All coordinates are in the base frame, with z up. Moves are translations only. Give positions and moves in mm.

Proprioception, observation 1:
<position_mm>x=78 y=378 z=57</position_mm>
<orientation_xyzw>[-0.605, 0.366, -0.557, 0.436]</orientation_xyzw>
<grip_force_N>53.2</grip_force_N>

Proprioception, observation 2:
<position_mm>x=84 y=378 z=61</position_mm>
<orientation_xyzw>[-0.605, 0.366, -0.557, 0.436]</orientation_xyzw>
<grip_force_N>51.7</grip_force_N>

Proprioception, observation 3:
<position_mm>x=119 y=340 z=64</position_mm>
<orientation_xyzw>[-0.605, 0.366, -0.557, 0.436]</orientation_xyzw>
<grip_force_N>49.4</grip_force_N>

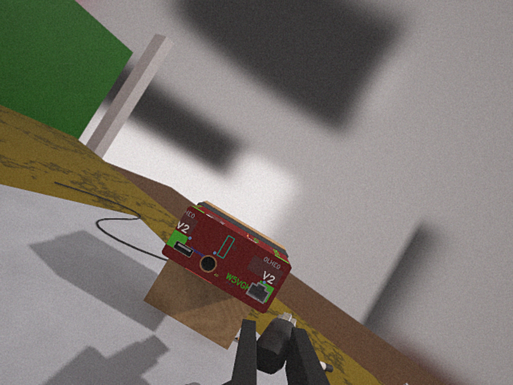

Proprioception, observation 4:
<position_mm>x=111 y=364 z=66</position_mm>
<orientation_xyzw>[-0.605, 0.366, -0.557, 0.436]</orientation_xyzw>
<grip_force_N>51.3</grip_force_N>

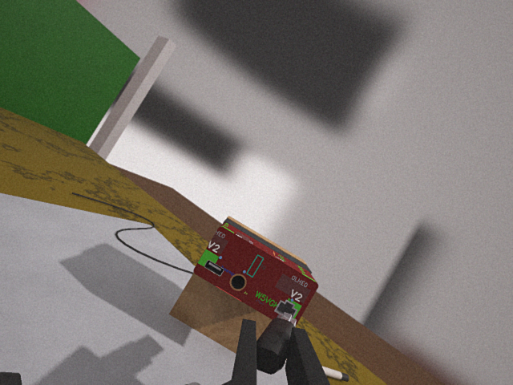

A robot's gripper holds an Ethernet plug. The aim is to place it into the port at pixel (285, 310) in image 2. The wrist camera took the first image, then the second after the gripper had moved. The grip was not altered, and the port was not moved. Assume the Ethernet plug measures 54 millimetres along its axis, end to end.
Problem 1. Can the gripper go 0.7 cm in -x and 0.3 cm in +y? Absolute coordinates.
x=104 y=367 z=66

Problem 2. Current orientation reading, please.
[-0.605, 0.366, -0.557, 0.436]
